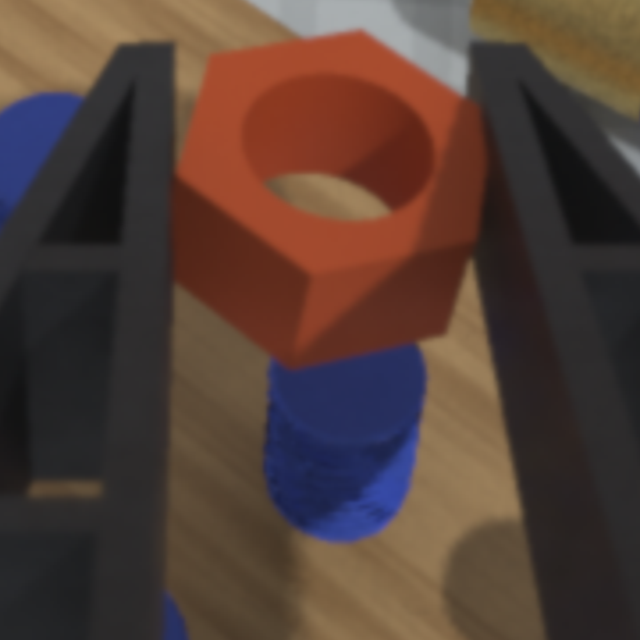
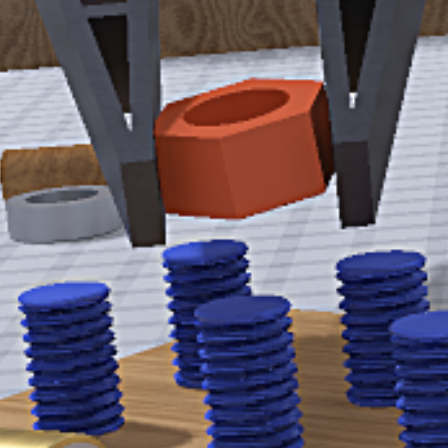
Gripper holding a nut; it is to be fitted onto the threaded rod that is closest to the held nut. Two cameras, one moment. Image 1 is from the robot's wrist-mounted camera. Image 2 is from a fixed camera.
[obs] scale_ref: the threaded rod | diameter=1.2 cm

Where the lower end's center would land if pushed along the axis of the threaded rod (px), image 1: (307, 343)

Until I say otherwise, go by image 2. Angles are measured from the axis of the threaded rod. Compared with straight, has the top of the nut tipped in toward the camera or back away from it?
It has tipped 9 degrees in toward the camera.

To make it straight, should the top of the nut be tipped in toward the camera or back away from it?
It should be tipped 9 degrees back away from the camera.
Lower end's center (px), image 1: (315, 244)
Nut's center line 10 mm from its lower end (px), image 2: (236, 108)

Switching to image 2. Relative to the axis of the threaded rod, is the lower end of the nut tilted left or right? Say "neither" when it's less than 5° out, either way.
Right

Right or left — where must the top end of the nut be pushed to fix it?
It must be pushed to the right.
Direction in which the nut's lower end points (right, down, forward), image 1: [-0.11, 0.71, 0.70]
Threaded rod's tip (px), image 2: (242, 304)
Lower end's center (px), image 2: (254, 188)
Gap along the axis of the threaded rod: 0.014 m
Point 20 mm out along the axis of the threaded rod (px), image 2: (224, 140)
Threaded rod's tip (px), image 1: (348, 370)
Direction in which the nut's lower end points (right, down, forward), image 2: [0.18, 0.90, 0.39]
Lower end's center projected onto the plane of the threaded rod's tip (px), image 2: (266, 306)

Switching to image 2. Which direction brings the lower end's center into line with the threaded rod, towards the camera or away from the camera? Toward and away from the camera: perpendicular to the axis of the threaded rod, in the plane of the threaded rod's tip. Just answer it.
Away

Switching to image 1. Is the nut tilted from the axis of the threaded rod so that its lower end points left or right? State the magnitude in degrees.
Left, 5°

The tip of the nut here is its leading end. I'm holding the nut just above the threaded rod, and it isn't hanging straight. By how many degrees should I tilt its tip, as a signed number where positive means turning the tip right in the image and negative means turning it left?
5°
